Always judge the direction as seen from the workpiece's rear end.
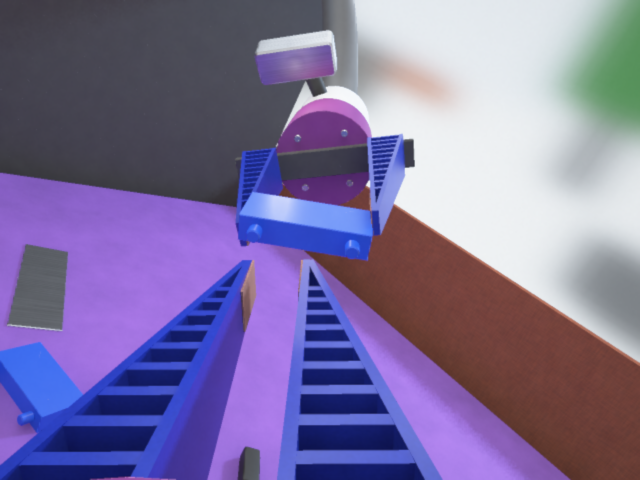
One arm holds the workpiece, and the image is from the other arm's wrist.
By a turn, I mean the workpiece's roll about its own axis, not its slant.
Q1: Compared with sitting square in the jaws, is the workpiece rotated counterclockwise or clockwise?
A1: counterclockwise
